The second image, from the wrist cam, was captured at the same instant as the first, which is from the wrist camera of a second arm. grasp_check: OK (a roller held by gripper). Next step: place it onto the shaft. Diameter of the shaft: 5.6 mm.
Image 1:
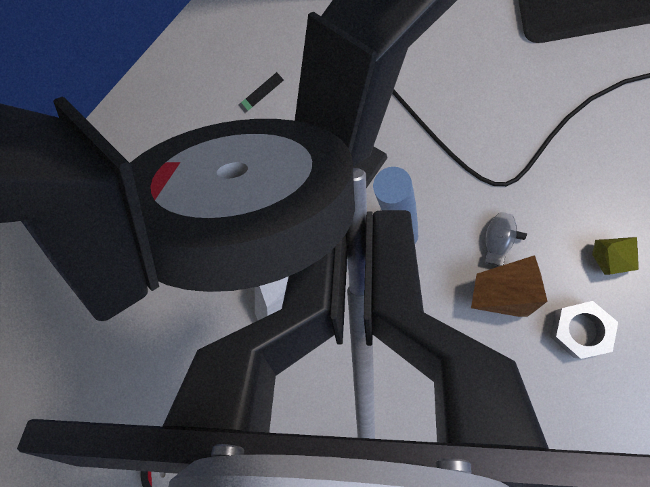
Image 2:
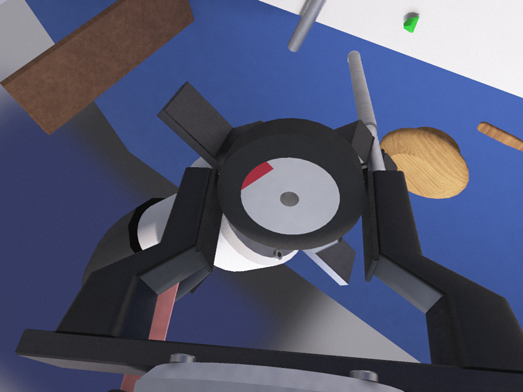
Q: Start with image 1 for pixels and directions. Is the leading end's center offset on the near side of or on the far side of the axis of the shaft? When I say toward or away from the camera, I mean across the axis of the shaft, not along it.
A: near side
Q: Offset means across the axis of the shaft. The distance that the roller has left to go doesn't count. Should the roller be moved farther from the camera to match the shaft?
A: Yes
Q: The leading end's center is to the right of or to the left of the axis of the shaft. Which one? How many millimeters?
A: left, 24.8 mm
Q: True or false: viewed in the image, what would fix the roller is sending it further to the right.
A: True
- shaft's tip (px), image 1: (353, 173)
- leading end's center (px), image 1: (242, 214)
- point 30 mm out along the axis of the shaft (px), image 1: (347, 36)
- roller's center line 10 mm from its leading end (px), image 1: (232, 170)
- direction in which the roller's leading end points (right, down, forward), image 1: [0.08, 0.78, 0.63]
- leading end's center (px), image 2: (291, 179)
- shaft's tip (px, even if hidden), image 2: (380, 186)
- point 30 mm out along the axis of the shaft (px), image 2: (394, 254)
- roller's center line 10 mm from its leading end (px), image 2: (289, 198)
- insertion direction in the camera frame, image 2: [0.13, -0.62, 0.77]
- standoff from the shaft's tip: 3.0 mm
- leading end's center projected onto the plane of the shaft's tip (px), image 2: (292, 174)
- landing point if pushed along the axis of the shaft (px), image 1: (245, 225)
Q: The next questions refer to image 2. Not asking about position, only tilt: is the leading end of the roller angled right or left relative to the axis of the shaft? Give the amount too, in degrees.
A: 0 degrees
